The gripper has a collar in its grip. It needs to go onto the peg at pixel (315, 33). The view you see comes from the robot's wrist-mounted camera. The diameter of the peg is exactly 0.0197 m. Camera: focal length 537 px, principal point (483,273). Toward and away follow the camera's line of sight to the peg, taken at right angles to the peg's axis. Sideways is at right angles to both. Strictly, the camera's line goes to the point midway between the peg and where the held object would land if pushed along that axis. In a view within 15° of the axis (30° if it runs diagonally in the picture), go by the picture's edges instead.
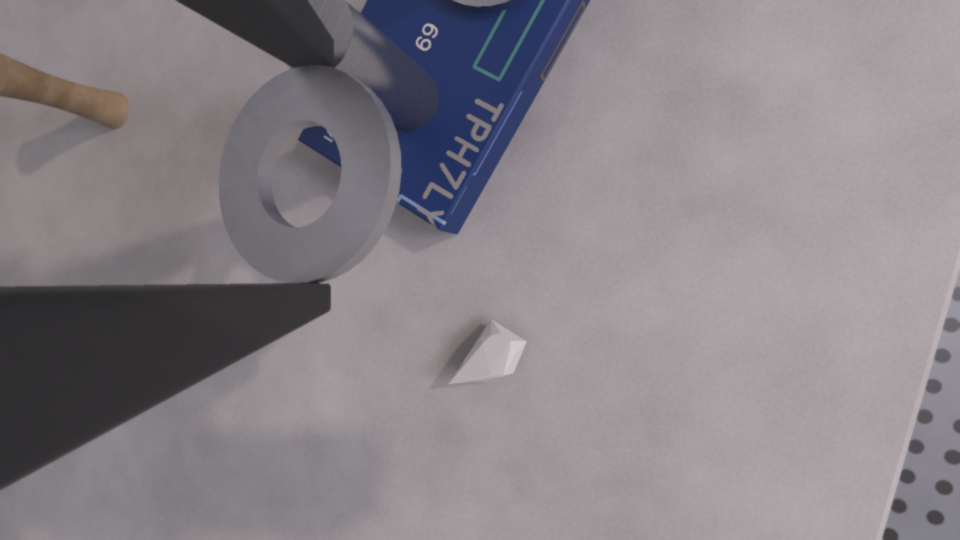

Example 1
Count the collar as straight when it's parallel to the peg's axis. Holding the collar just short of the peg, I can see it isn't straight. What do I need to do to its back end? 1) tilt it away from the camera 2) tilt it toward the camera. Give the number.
2
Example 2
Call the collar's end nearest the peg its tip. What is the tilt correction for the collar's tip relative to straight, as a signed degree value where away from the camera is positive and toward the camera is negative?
+5°
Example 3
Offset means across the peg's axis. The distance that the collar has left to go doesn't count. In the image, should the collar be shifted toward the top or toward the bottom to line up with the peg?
Toward the top
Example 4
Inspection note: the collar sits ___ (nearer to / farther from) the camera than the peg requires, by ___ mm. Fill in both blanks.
Nearer to, 16.0 mm
